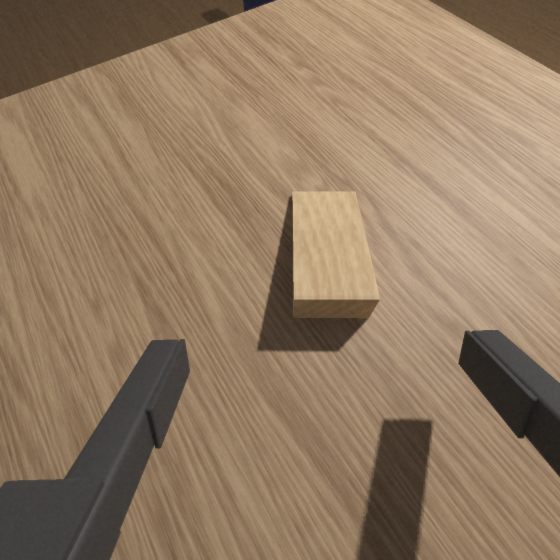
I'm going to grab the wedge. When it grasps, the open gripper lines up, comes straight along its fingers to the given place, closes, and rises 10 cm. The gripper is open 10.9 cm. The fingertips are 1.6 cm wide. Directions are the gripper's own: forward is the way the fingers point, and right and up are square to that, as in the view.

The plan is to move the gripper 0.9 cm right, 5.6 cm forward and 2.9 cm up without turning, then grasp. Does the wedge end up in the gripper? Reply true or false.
true

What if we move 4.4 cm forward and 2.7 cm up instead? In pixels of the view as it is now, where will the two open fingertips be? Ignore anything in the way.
(202, 255) and (425, 248)

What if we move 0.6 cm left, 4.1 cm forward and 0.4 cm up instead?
(195, 301) and (410, 295)

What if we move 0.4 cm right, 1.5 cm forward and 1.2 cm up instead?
(201, 311) and (457, 303)

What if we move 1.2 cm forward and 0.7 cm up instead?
(192, 324) and (449, 316)

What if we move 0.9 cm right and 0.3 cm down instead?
(210, 360) and (481, 352)

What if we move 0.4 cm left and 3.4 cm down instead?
(188, 420) and (437, 413)
